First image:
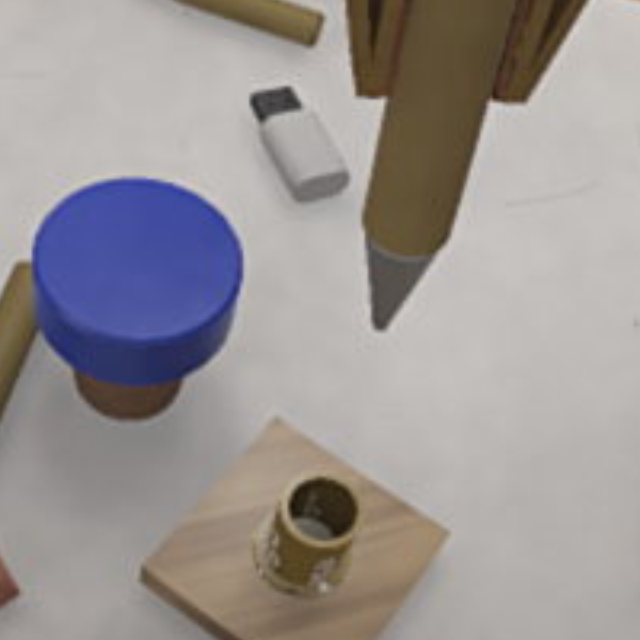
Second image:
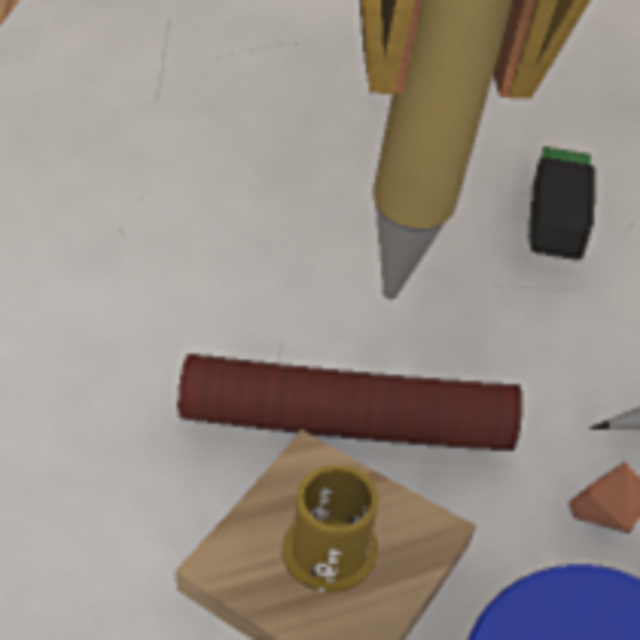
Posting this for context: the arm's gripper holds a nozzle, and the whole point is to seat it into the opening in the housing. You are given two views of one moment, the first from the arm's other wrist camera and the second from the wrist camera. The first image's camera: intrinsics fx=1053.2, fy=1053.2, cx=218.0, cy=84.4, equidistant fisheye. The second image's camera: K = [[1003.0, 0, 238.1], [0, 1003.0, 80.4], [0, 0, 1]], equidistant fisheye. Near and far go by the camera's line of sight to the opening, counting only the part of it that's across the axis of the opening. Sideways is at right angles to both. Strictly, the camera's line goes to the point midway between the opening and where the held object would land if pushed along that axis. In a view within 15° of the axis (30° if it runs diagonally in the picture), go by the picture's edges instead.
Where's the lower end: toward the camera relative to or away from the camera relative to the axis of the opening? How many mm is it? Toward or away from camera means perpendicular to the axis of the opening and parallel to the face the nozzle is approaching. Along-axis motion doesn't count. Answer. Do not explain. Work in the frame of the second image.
0.5 mm toward

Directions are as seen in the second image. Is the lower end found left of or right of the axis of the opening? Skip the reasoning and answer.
right

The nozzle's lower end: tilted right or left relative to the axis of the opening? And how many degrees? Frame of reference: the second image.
4 degrees left

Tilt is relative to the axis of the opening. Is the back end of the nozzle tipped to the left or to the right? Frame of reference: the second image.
right

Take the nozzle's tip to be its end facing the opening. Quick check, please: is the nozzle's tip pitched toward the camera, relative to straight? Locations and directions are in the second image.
No

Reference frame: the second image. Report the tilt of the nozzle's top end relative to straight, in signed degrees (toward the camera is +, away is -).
+3°

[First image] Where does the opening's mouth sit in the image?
(323, 508)

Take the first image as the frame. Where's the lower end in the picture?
(379, 325)

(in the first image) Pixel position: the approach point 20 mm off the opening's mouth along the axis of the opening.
(346, 459)

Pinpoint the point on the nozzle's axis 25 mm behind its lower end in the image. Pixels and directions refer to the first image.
(414, 194)

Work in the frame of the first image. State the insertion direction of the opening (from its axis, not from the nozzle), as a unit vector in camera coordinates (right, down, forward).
[-0.11, 0.73, 0.68]

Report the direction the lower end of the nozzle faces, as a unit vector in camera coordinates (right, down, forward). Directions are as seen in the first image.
[-0.06, 0.78, 0.63]

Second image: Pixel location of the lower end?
(390, 294)

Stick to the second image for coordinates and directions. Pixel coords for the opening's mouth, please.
(337, 497)

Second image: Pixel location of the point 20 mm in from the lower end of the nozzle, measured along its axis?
(414, 197)

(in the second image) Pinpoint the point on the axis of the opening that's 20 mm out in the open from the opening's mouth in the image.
(346, 437)

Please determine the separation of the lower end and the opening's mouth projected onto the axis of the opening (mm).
57.6

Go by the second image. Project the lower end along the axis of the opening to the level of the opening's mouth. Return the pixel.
(356, 502)

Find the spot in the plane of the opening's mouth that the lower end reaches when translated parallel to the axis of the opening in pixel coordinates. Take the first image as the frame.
(304, 501)

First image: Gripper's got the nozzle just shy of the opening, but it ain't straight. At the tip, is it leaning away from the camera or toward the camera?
Toward

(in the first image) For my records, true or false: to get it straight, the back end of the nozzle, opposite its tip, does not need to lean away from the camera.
True
